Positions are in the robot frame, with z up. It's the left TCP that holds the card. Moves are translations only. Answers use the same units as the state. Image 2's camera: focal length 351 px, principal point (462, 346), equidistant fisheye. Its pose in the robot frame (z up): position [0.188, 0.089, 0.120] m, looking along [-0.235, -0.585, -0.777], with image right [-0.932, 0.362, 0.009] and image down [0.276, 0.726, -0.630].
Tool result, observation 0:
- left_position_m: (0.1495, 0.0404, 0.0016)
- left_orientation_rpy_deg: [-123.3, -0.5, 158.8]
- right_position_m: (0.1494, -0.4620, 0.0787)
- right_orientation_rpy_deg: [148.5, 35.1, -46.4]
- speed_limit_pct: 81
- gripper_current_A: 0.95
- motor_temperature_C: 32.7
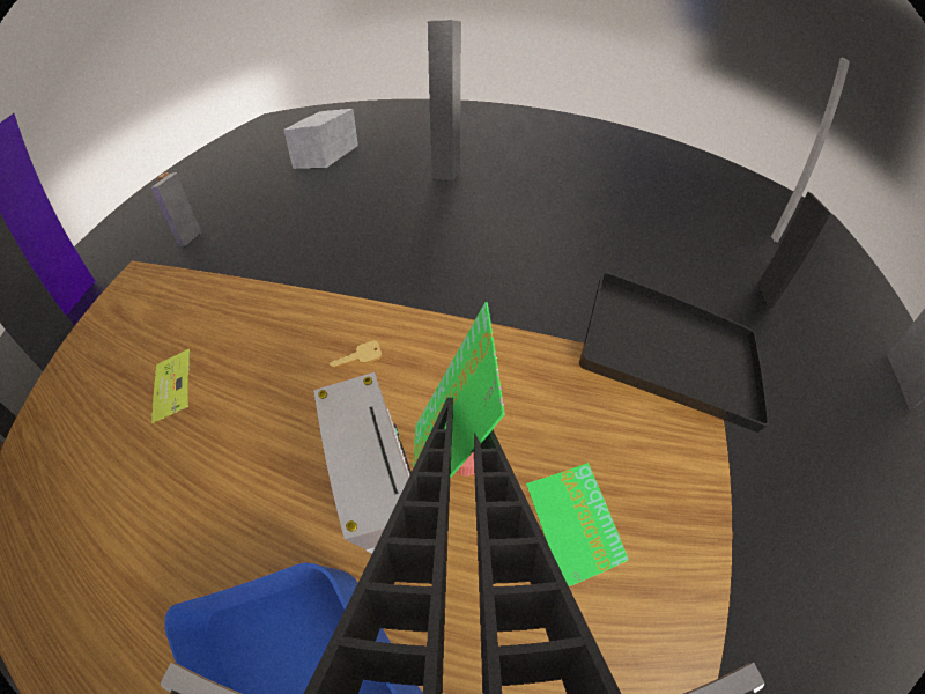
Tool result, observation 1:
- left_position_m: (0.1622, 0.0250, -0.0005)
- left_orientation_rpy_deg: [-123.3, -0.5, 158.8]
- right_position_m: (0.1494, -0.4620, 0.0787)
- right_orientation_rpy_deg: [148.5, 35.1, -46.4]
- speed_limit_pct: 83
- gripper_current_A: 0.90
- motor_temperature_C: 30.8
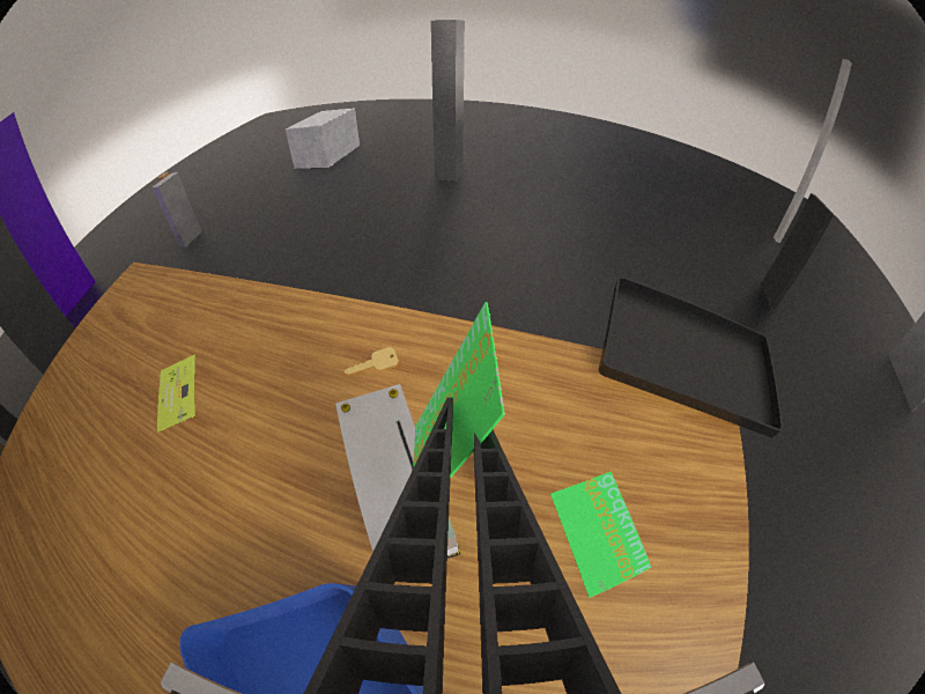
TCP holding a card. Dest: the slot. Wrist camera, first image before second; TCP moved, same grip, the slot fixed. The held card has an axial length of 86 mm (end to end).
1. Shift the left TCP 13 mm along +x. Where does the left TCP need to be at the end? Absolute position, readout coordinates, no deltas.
(0.1752, 0.0250, -0.0005)

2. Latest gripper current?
0.90 A

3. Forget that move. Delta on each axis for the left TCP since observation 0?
(0.0127, -0.0154, -0.0021)
